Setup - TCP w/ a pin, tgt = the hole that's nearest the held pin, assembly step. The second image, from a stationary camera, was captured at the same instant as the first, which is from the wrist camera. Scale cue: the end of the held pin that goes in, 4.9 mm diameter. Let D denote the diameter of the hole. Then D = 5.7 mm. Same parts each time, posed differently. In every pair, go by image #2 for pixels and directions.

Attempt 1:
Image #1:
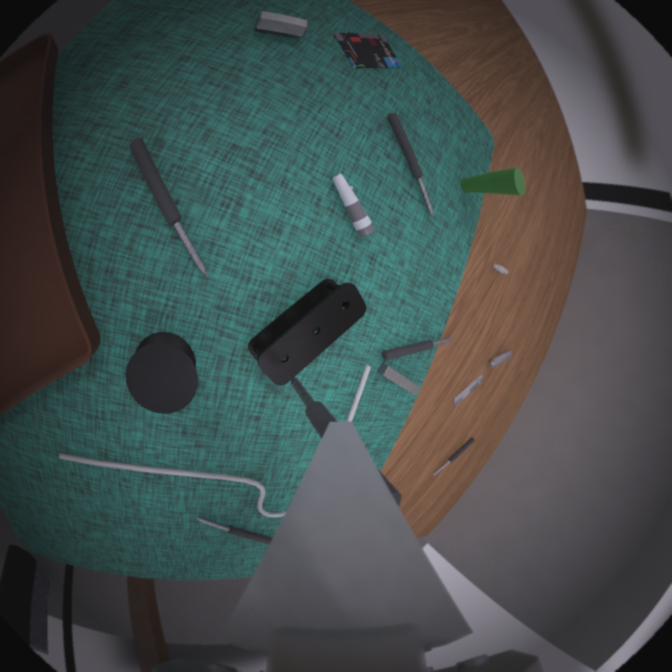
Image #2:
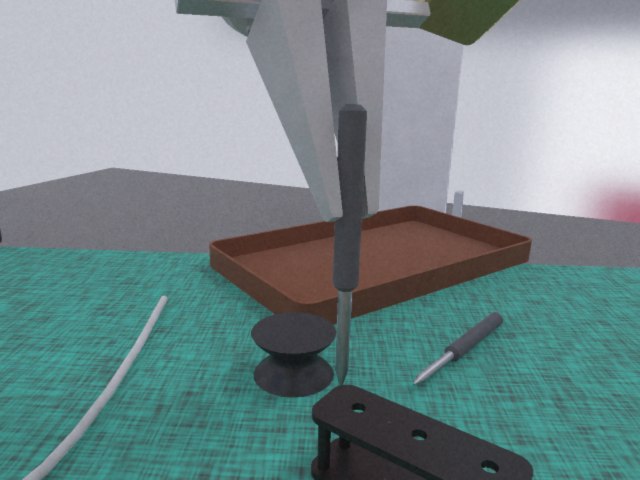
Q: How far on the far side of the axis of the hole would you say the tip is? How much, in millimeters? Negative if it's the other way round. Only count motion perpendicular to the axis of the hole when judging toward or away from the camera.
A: -3.5

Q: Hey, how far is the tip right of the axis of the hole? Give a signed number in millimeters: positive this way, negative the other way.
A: -7.0

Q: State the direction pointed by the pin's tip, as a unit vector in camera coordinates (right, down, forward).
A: [-0.03, 0.97, 0.23]

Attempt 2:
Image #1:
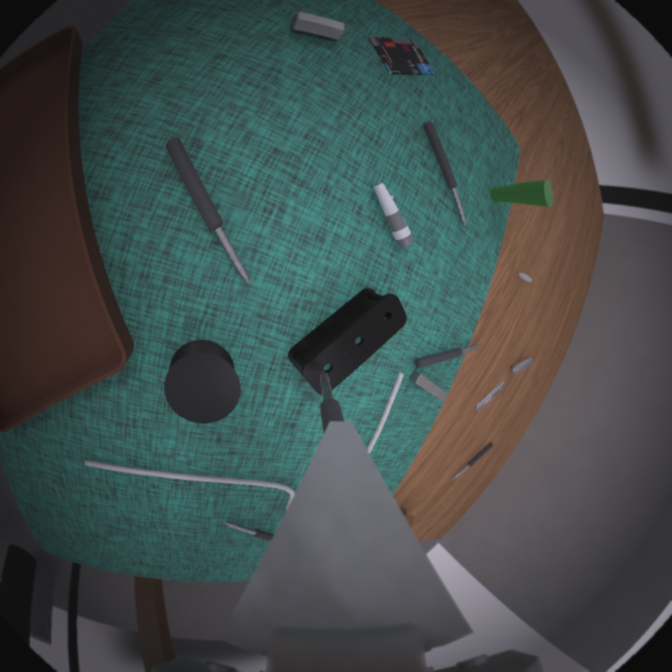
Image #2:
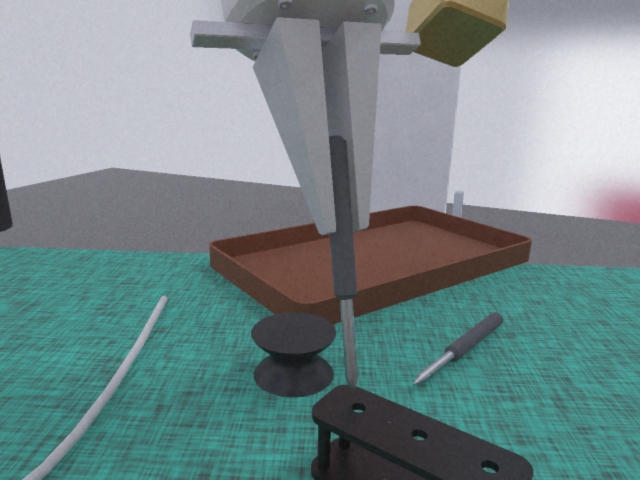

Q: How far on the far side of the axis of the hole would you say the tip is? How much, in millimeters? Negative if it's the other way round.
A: 3.9

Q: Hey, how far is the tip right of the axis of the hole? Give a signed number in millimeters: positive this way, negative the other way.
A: -2.3

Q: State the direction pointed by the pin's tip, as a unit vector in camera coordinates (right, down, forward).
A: [0.07, 1.00, 0.02]

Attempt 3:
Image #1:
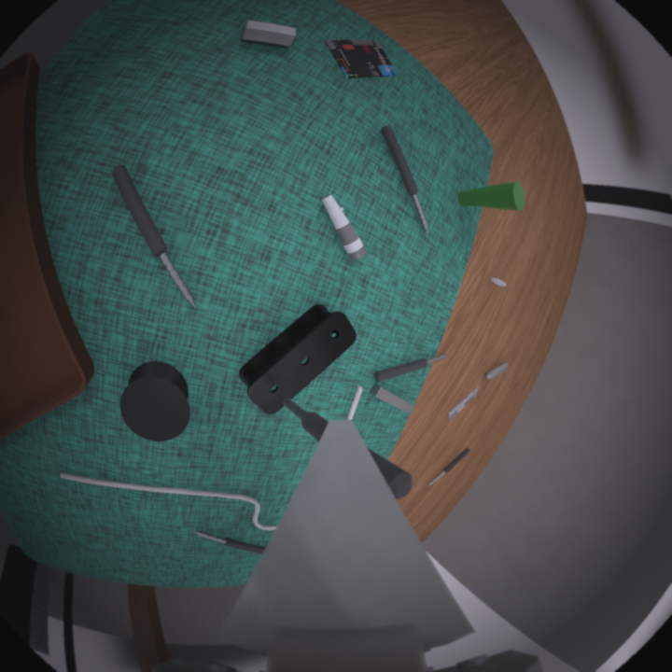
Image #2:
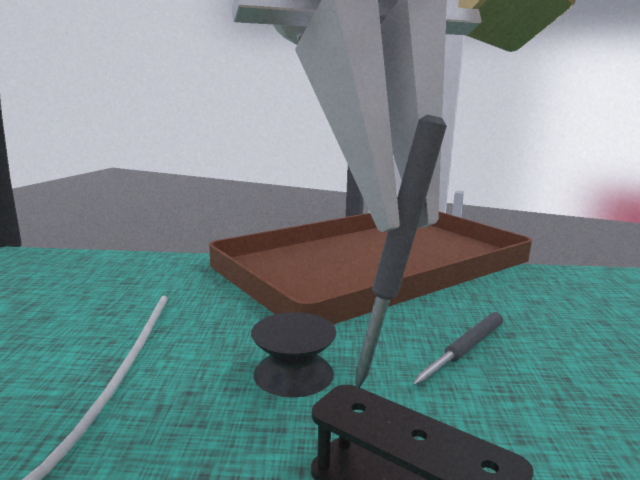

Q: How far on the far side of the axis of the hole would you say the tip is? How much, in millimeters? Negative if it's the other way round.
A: -3.0

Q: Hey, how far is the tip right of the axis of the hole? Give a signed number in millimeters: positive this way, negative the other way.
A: -1.0

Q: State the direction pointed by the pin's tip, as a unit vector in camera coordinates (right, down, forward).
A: [-0.22, 0.94, 0.26]

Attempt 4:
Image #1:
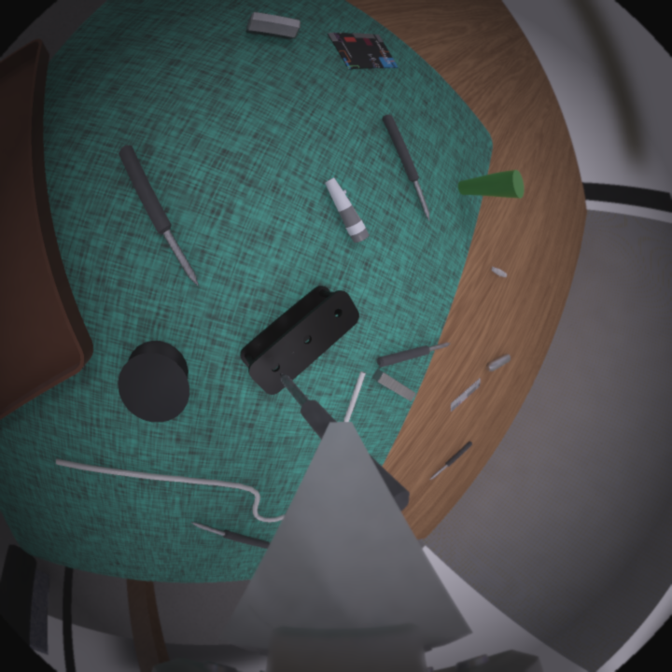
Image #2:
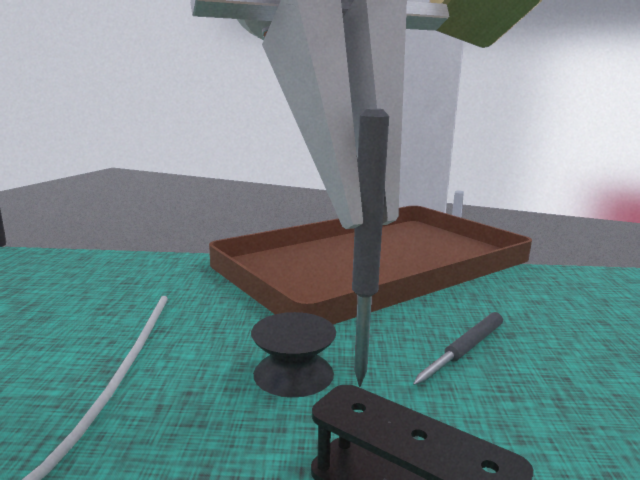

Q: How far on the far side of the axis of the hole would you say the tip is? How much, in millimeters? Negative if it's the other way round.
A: 0.0

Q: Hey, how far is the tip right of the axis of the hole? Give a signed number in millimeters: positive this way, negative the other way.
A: 0.0

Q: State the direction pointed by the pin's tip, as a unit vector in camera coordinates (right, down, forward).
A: [-0.02, 0.94, 0.34]

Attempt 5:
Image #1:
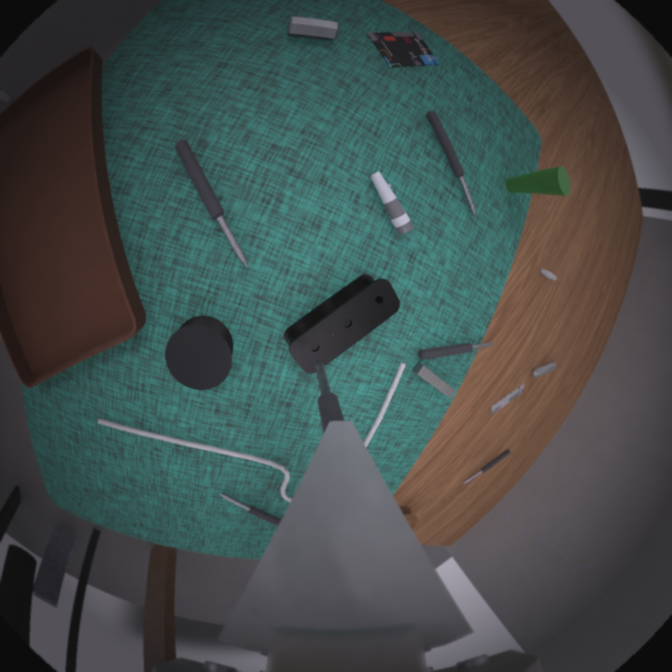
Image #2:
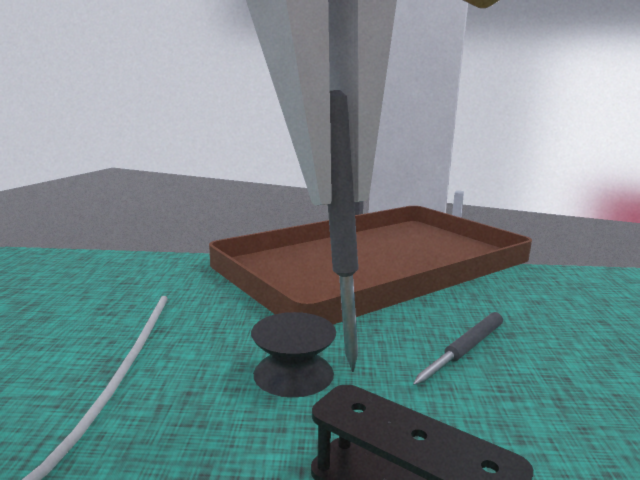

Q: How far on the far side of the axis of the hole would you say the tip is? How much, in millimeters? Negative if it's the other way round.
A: 0.6

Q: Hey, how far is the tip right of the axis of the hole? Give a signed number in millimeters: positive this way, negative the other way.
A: -2.8

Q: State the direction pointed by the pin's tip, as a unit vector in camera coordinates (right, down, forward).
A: [0.08, 0.97, 0.23]

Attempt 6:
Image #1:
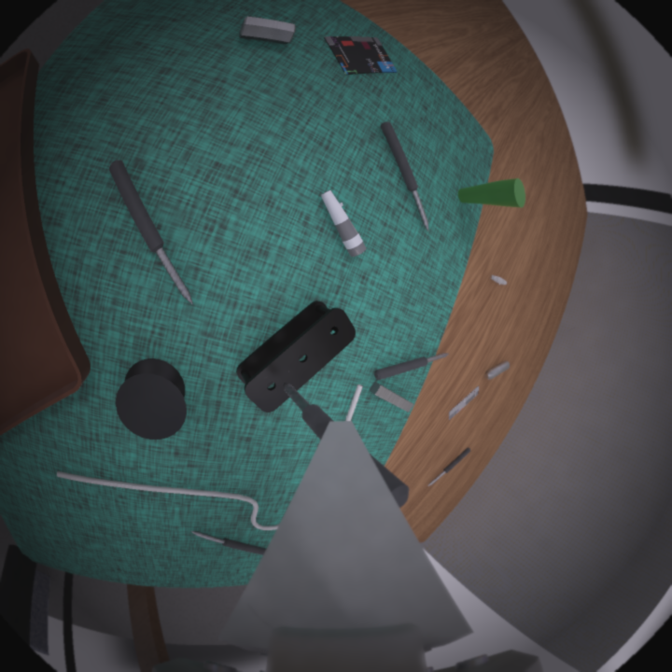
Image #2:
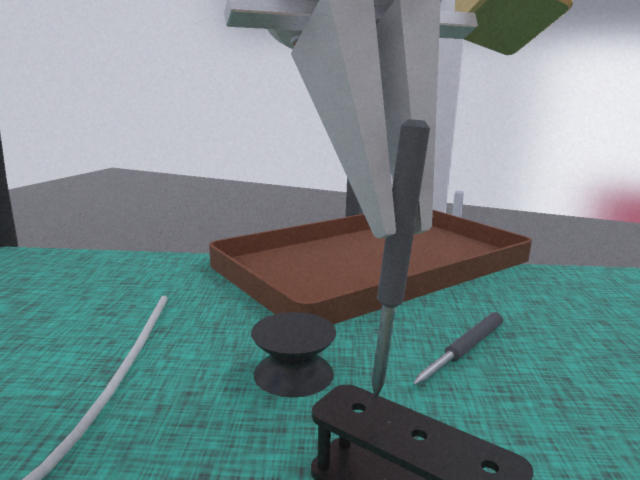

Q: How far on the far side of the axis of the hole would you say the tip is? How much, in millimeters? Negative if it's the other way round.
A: -3.2

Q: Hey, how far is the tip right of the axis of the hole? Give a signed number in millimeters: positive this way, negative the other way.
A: 6.1

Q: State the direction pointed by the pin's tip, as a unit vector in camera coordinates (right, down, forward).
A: [-0.09, 0.95, 0.29]
